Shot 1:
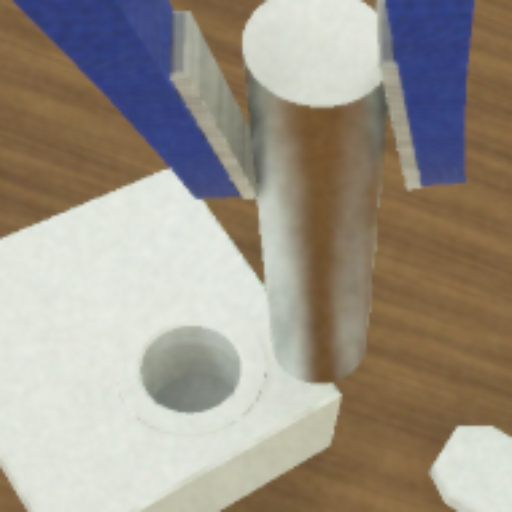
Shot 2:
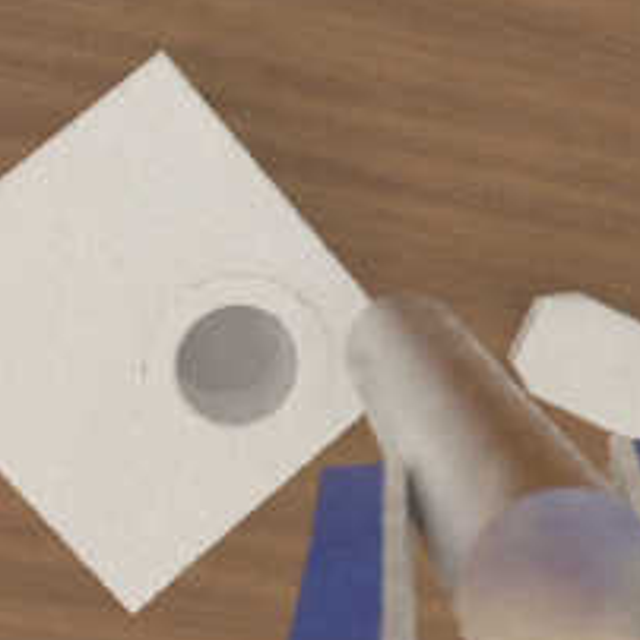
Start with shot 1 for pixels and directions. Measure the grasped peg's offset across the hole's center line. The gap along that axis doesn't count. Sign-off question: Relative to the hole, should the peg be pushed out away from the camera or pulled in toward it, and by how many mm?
In toward the camera, 1.3 mm
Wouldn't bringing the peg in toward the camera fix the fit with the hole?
Yes
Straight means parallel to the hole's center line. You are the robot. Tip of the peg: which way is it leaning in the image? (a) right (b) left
a
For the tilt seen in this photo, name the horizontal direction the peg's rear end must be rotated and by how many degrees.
Right, 4°
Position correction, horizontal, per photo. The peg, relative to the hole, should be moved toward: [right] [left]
Left
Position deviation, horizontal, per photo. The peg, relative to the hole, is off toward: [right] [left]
Right
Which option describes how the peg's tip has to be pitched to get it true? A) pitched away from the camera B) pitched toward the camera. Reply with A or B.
B
